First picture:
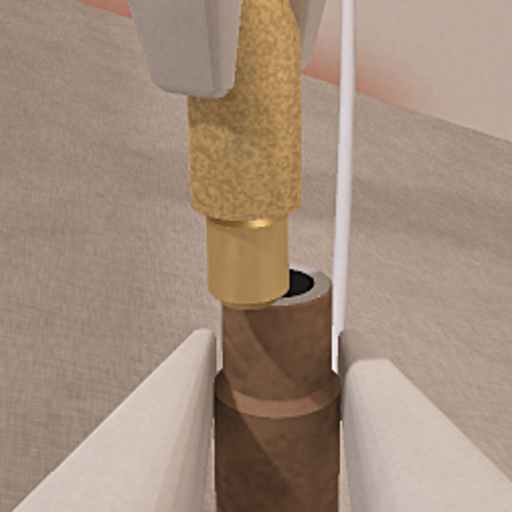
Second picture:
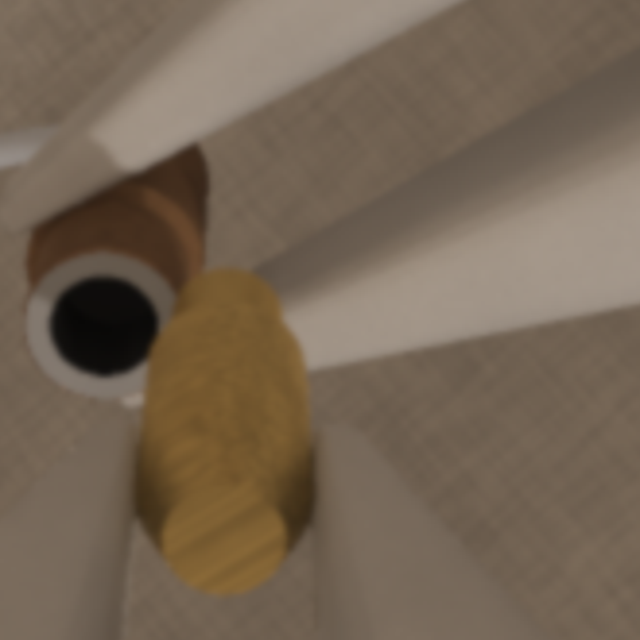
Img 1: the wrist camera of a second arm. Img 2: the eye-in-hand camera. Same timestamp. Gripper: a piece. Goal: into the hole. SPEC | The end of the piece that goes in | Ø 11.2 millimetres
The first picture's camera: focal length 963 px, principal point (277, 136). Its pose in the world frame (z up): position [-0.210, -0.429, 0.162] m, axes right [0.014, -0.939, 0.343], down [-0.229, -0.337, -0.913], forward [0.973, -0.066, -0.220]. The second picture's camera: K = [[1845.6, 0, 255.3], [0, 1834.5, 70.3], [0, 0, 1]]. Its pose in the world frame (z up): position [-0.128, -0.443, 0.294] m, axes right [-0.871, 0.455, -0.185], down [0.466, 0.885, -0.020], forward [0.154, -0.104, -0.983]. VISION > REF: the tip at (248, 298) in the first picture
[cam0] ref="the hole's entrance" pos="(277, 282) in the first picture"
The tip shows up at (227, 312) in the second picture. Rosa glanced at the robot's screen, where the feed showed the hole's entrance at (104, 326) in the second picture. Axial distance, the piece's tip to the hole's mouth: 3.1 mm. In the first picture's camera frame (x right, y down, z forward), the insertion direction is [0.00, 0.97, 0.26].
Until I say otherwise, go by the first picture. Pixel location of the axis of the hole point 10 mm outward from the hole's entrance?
(277, 220)
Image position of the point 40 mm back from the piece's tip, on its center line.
(242, 9)
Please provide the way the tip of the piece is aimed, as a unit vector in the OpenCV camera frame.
[0.01, 0.97, 0.25]
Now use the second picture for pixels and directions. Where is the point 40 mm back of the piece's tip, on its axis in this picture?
(224, 516)
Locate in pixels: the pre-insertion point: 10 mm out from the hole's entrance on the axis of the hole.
(96, 367)
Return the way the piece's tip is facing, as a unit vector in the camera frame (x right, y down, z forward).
[-0.01, -0.29, 0.96]
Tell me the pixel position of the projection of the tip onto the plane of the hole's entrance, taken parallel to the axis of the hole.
(227, 300)
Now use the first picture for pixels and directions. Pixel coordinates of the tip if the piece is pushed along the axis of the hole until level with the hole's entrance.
(249, 318)
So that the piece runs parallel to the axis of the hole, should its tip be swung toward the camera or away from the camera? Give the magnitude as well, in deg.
0°
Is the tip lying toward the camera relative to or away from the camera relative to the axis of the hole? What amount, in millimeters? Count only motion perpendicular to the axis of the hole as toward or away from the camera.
toward, 12.4 mm
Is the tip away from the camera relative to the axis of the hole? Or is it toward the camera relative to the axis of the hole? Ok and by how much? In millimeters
toward, 12.4 mm
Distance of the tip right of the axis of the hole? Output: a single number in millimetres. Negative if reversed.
-4.1
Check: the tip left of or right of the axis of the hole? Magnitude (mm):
left, 4.1 mm
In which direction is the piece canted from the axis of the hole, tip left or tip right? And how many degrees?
right, 1°
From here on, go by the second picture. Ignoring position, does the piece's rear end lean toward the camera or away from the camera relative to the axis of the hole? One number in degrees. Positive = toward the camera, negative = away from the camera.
-1
